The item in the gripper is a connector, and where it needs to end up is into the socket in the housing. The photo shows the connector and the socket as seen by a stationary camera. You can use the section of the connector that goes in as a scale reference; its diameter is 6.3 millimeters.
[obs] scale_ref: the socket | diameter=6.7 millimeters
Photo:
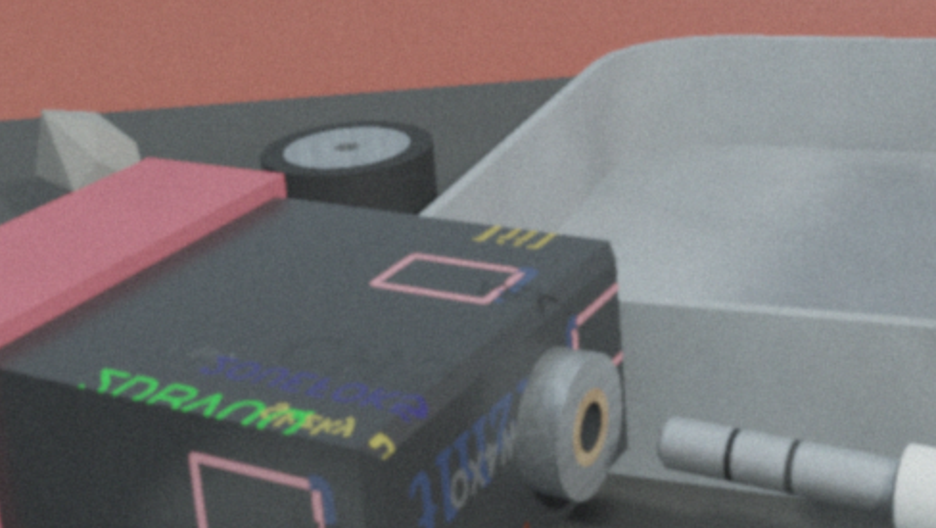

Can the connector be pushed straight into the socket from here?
No. Shift the connector 0.001 m further from the camera. Then push it straight in.
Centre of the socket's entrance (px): [590, 426]
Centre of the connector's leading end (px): [663, 441]
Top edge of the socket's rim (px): [595, 400]
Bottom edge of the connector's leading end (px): [660, 459]
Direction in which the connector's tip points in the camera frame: [-0.86, -0.06, 0.51]
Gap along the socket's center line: 0.011 m
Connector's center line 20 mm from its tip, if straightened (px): [821, 472]
